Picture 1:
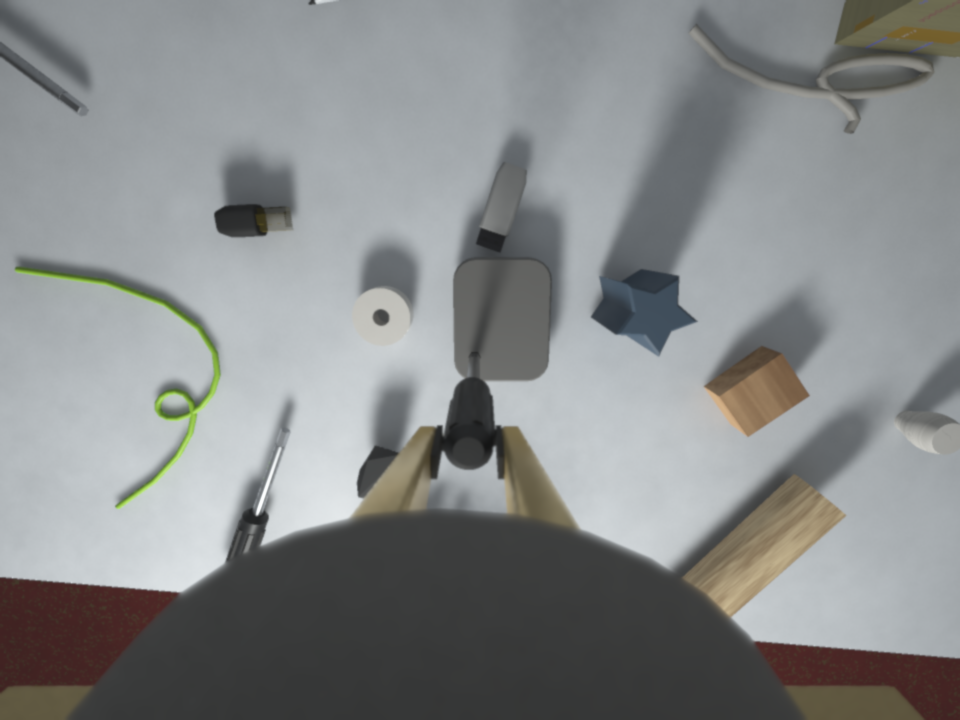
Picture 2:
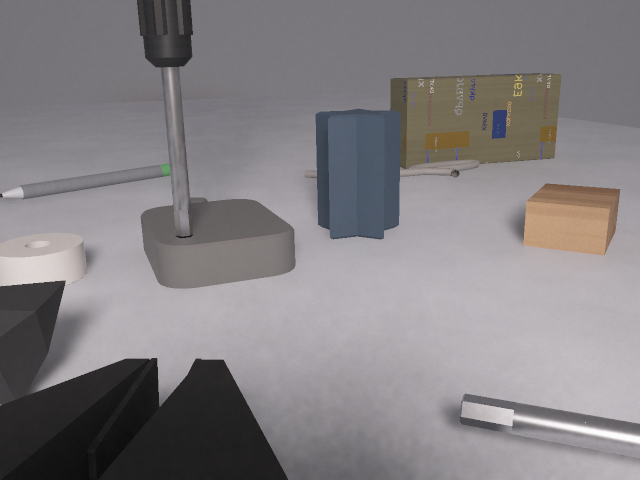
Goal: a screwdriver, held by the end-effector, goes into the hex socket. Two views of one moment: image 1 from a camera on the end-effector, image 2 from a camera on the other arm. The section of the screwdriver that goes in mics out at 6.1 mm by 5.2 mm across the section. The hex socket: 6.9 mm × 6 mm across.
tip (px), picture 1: (474, 357)
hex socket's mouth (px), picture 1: (474, 357)
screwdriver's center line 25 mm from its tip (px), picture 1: (473, 370)
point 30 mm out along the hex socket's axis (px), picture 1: (473, 372)
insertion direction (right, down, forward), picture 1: [0.00, -0.25, 0.97]
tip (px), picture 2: (184, 235)
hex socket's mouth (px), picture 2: (184, 235)
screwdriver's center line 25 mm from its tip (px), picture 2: (178, 166)
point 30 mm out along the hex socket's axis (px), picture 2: (177, 152)
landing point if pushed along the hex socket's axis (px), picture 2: (184, 235)
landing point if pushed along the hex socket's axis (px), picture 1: (474, 357)
